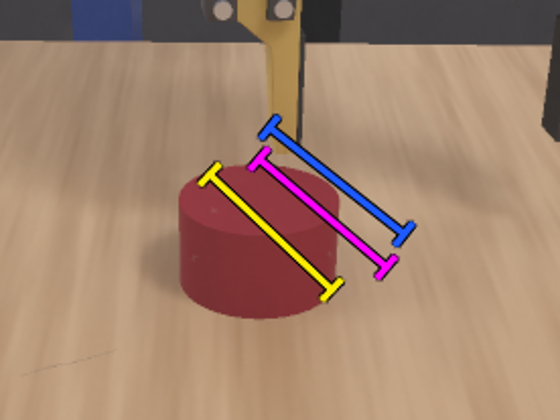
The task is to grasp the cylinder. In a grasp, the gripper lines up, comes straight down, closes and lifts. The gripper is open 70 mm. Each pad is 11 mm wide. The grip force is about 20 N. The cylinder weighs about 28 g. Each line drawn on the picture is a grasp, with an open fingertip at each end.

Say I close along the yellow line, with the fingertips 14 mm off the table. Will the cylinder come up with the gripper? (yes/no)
yes
